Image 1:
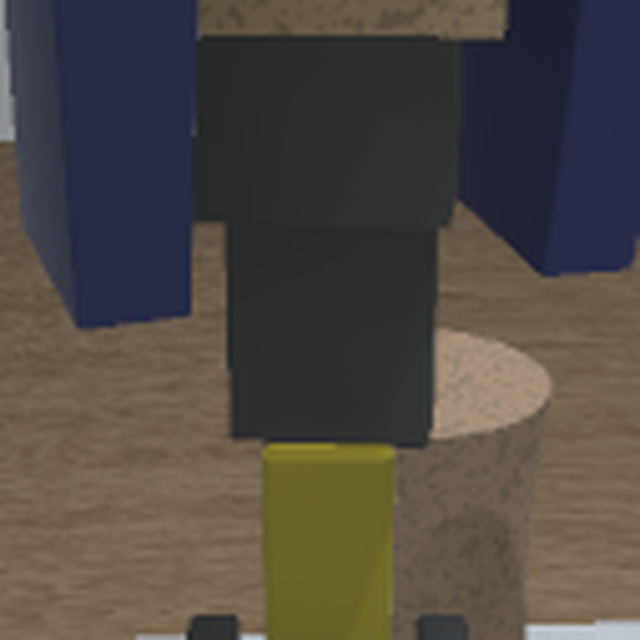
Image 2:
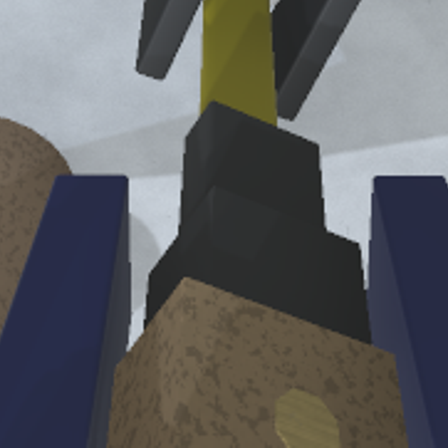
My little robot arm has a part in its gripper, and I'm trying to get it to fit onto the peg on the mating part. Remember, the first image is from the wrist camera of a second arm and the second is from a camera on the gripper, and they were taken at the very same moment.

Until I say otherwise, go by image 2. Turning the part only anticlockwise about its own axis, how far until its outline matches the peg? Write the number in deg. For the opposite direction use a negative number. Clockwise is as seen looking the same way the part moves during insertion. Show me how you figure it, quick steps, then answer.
Across its leading end, its midline runs from (197, 118) to (305, 162)
Matched to the peg, that would run from (194, 123) to (308, 157)
So it's rolled about 7° clockwise
Final answer: 7
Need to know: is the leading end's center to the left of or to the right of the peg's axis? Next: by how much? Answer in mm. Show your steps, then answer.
Leading end at (252, 140), peg at (239, 152)
Gap along the axis ≈ 3.7 mm
Pushed straight on, it lands at (251, 122)
Its miss has a component of 12.8 px to the right
Scale that way ≈ 7.36 px/mm
Offset = 12.8 / 7.36 = 1.7 mm
Final answer: right, 1.7 mm
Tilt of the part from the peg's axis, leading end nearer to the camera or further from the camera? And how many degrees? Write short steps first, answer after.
If it were straight, the part would be seen about 42° from end-on
It's seen about 44° from end-on
Its back end leans 44 - 42 = 2° further from the camera, so its leading end points nearer to the camera
Final answer: nearer, 2°
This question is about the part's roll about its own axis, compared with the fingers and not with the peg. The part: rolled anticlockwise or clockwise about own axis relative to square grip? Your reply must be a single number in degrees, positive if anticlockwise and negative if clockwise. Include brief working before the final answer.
Across its leading end, its midline runs from (197, 118) to (305, 162)
Square in the fingers, that would run from (190, 139) to (313, 141)
So it's rolled about 28° clockwise
Final answer: -28
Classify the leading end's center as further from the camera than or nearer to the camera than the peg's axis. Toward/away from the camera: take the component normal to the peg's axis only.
nearer
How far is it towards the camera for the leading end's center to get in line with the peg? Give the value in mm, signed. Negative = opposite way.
-5.3
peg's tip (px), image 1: (328, 444)
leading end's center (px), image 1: (333, 429)
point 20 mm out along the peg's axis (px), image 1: (328, 221)
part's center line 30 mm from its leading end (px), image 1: (333, 67)
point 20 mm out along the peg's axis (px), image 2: (241, 269)
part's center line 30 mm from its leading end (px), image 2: (253, 344)
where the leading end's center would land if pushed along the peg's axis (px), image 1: (333, 469)
